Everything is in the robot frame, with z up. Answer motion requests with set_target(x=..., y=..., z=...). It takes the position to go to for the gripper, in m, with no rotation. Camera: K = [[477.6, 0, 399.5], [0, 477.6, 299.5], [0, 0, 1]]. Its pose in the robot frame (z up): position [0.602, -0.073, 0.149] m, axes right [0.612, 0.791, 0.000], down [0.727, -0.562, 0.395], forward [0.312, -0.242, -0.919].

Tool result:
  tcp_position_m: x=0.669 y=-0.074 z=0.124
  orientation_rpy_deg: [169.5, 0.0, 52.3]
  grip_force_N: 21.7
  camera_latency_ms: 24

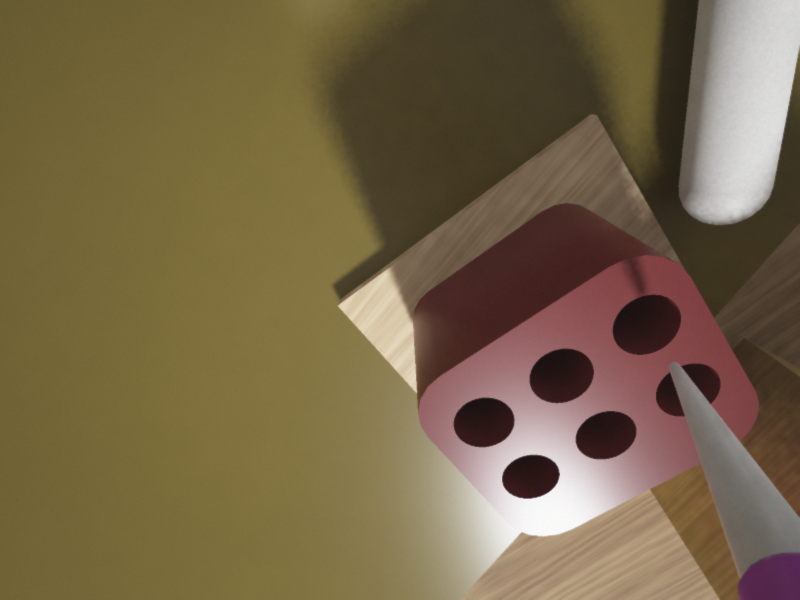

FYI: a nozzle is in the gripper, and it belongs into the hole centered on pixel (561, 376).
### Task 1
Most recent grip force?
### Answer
21.7 N

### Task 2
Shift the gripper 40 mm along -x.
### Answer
set_target(x=0.629, y=-0.074, z=0.124)

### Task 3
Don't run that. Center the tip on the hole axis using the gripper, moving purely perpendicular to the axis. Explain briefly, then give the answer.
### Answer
Now at x=0.669 y=-0.074 z=0.124
Move by x=-0.005 y=-0.020 z=0.000
x: 0.669 - 0.005 = 0.664
y: -0.074 - 0.020 = -0.094
z: 0.124 + 0.000 = 0.124
Answer: set_target(x=0.664, y=-0.094, z=0.124)
